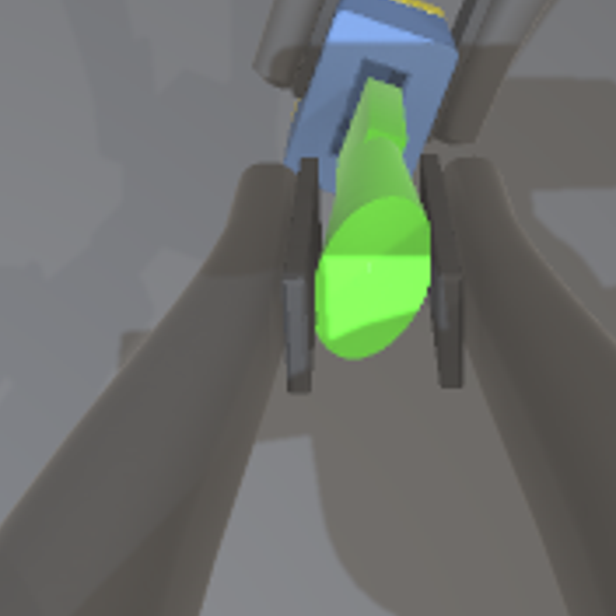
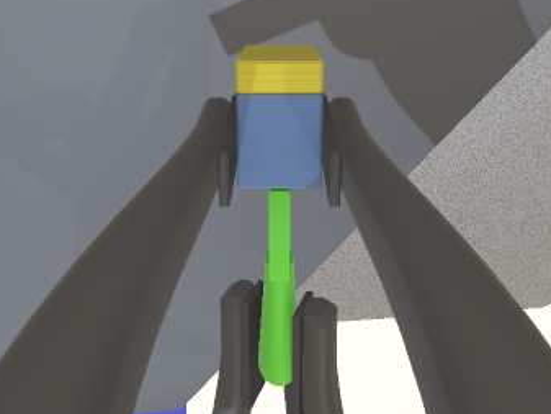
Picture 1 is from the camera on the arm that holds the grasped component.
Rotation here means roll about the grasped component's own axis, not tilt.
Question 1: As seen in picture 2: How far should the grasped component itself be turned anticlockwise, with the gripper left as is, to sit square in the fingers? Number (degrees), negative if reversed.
-21
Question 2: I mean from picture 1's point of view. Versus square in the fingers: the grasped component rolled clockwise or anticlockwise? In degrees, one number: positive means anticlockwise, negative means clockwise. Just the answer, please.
-21
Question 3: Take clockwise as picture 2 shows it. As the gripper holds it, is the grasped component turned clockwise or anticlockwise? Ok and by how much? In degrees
21° anticlockwise
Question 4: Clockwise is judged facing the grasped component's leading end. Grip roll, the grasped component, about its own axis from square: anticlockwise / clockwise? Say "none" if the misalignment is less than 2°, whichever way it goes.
Anticlockwise
